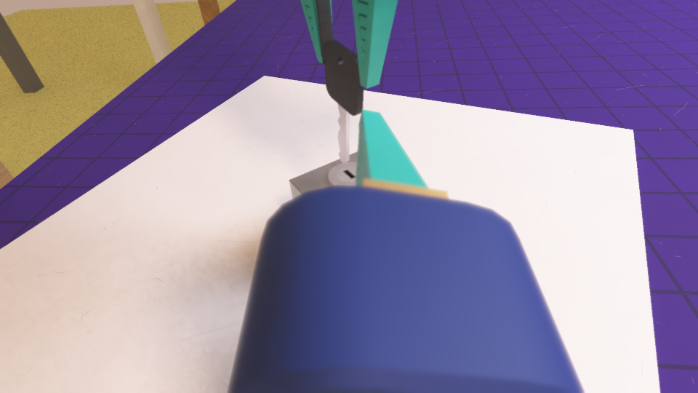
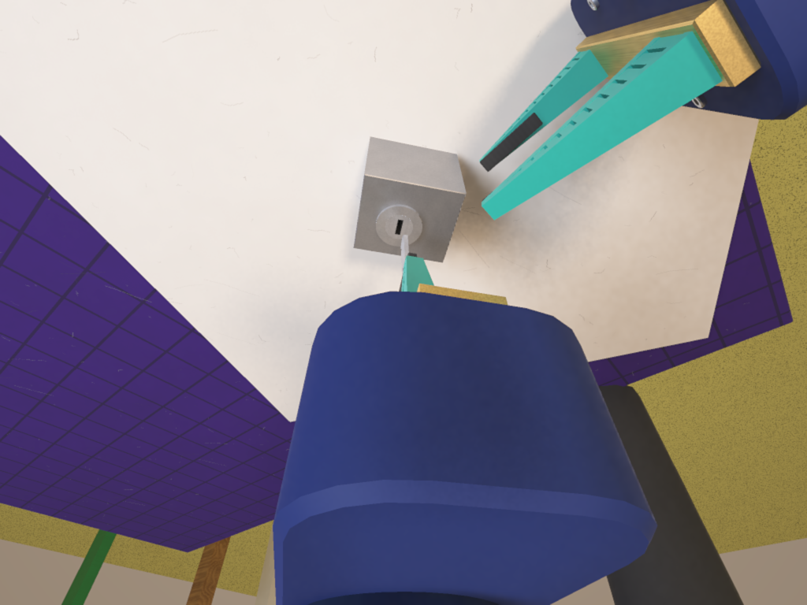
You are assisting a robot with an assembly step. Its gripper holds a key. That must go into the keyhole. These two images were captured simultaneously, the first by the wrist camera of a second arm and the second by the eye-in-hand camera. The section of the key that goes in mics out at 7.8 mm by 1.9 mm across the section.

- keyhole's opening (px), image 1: (349, 174)
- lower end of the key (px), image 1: (343, 161)
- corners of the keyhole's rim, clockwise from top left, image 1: (342, 171), (347, 169), (355, 177), (351, 179)
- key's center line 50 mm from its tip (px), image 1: (343, 72)
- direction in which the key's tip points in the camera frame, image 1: [-0.01, 0.70, 0.72]
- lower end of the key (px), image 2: (403, 239)
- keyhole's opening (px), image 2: (399, 227)
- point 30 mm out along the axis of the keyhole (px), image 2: (398, 264)
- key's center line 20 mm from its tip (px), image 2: (404, 260)
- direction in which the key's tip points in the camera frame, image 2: [-0.02, -0.58, 0.82]
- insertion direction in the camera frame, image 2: [0.00, -0.68, 0.73]
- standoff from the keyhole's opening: 9.1 mm
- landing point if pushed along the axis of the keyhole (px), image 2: (403, 229)
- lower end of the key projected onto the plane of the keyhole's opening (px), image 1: (344, 175)

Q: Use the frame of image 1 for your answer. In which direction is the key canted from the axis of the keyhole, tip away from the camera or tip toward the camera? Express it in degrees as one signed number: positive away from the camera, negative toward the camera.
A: 6

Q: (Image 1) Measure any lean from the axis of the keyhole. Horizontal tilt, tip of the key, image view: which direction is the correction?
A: Right

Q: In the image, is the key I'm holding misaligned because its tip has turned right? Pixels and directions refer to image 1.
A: No

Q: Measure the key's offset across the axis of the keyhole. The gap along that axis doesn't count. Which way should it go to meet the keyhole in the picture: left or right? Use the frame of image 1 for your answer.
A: Right

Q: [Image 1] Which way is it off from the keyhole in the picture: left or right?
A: Left

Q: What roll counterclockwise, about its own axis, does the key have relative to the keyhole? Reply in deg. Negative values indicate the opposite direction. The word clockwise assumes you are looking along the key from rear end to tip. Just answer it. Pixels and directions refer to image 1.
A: 0
